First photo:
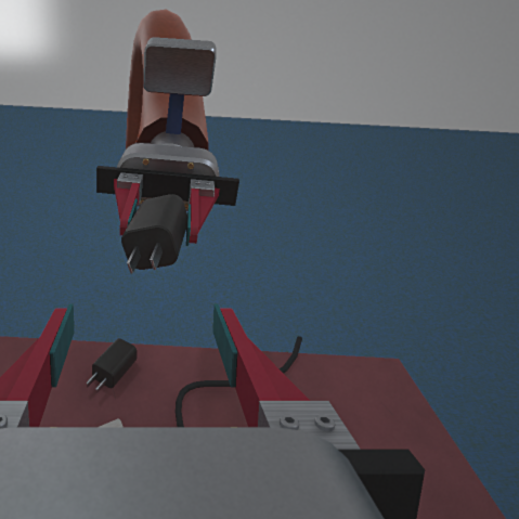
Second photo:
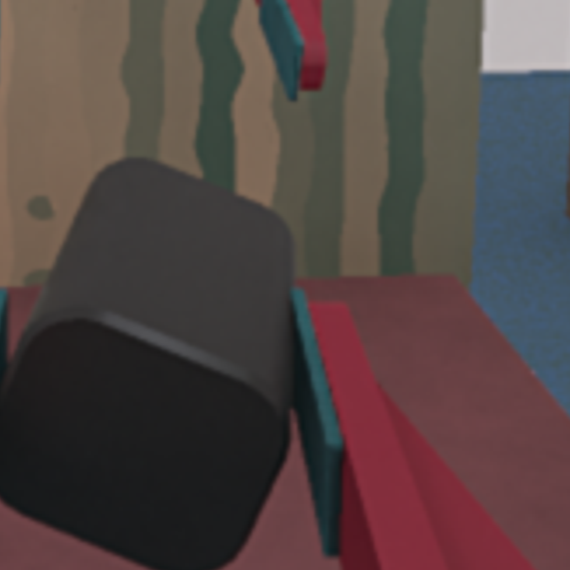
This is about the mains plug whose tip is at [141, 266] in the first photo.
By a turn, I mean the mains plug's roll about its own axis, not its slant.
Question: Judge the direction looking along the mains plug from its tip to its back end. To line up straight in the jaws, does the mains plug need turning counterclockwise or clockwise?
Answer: clockwise
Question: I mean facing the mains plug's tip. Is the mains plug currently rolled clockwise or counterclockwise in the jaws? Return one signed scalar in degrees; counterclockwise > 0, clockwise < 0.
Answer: 21
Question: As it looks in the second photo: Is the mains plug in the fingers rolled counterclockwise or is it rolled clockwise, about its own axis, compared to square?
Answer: clockwise
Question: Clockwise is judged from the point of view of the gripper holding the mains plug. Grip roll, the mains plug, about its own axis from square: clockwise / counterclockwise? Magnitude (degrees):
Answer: 21° clockwise
